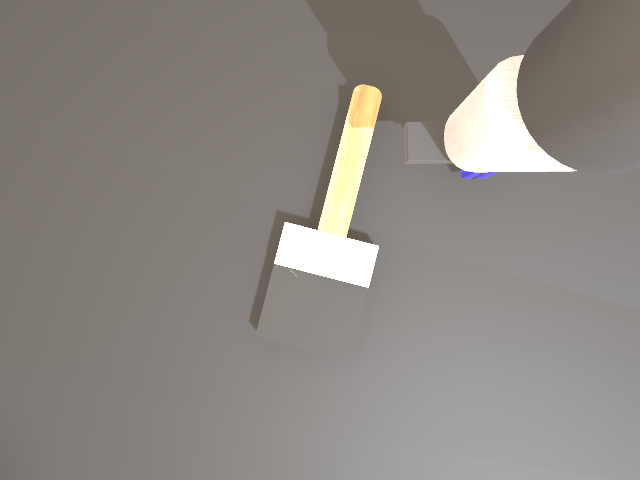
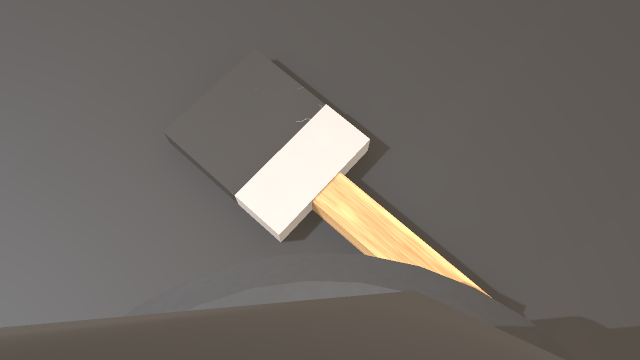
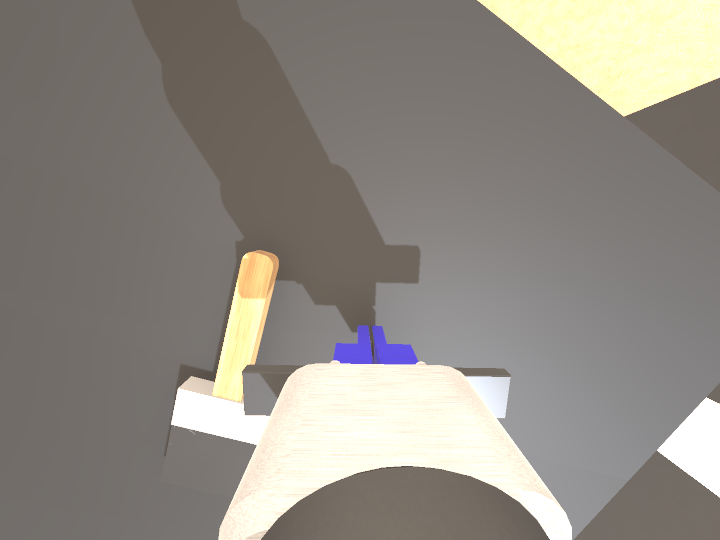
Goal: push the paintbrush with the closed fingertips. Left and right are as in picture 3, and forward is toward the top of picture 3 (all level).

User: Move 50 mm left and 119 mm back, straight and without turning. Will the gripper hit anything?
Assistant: No
